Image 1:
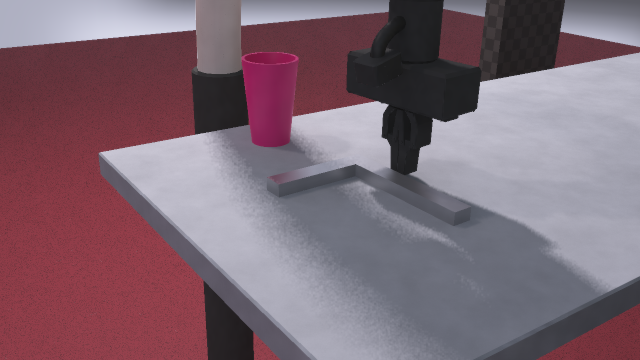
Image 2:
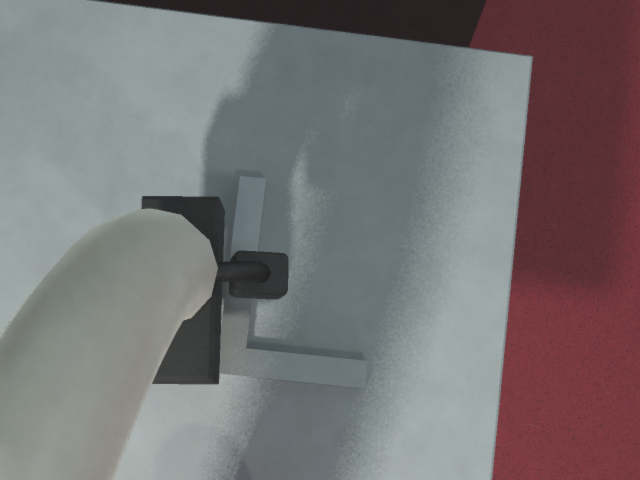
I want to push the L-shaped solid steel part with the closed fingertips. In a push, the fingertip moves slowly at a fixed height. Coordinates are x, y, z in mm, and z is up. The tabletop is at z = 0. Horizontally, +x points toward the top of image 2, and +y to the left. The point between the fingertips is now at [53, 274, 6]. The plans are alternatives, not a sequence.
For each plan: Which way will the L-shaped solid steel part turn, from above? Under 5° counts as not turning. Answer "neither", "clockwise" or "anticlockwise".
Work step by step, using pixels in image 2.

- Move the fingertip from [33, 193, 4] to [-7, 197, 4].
Center of mass: [265, 309]
Path: [295, 334] to [290, 382]
Looking along the push, its line passes 27 mm left of the center of mass.
Pushing on the left turns it clockwise.
Answer: clockwise

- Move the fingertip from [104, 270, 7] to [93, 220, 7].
Center of mass: [265, 309]
Path: [203, 249] to [262, 262]
Looking along the push, its line passes 38 mm left of the center of mass.
Pushing on the left turns it clockwise.
Answer: clockwise

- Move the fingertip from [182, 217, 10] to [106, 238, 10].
Center of mass: [265, 309]
Path: [267, 158] to [242, 245]
Looking along the push, its line passes 33 mm right of the center of mass.
Pushing on the right turns it counterclockwise.
Answer: anticlockwise

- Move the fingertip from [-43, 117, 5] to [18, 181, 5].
Center of mass: [265, 309]
Path: [388, 427] to [309, 352]
The line of the push goes through the center of mass.
The fingertip meets that side 52° from head-on, so it slides along it, and the force ends up right of the center of mass.
That turns it counterclockwise.
Answer: anticlockwise

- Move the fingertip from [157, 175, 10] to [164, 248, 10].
Center of mass: [265, 309]
Path: [316, 187] to [230, 179]
Looking along the push, its line passes 108 mm right of the center of mass.
Pushing on the right turns it counterclockwise.
Answer: anticlockwise

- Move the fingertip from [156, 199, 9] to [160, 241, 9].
Center of mass: [265, 309]
Path: [288, 188] to [239, 184]
Looking along the push, its line passes 104 mm right of the center of mass.
Pushing on the right turns it counterclockwise.
Answer: anticlockwise
